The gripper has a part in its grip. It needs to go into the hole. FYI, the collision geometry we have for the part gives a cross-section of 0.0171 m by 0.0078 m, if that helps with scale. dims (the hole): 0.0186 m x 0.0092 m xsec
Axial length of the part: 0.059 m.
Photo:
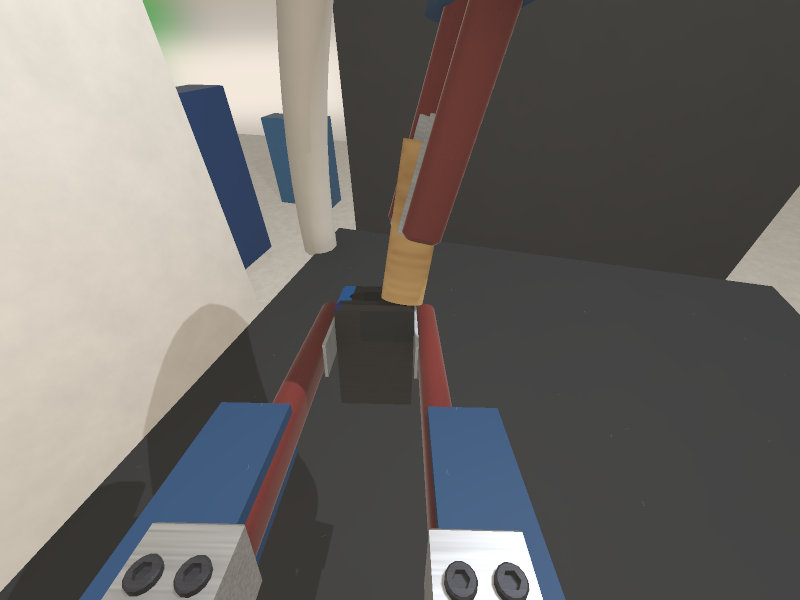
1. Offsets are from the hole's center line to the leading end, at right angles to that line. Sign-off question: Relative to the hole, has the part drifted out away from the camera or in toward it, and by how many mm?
In toward the camera, 6.6 mm
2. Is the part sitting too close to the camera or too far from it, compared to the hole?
Too close
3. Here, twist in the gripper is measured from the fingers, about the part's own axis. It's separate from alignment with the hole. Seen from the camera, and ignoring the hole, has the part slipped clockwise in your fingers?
Yes
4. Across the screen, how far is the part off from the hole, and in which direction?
12.8 mm to the right
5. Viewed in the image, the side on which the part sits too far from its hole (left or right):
Right
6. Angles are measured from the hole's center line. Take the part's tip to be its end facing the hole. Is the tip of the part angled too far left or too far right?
Too far left
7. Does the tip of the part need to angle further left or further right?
Further right
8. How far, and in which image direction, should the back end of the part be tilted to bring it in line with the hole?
7.7° to the left
